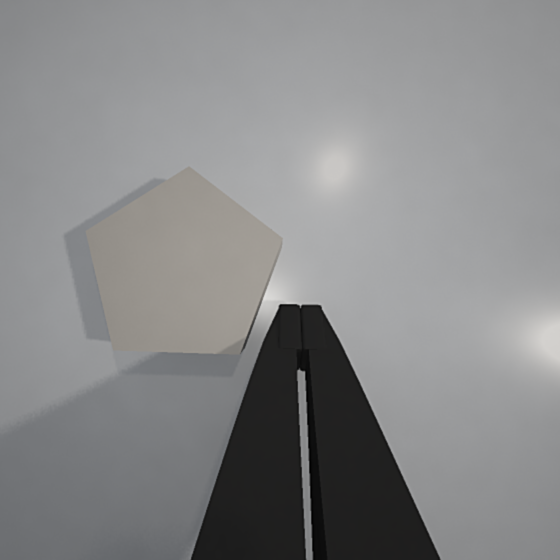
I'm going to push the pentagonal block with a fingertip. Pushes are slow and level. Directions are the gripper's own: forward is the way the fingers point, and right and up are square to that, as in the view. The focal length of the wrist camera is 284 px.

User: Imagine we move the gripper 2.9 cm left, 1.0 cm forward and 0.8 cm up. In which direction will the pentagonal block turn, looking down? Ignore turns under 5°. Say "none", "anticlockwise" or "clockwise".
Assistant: none

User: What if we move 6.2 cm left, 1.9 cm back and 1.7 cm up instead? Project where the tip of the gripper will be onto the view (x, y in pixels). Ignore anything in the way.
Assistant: (129, 326)

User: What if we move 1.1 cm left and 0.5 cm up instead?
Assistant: (274, 309)
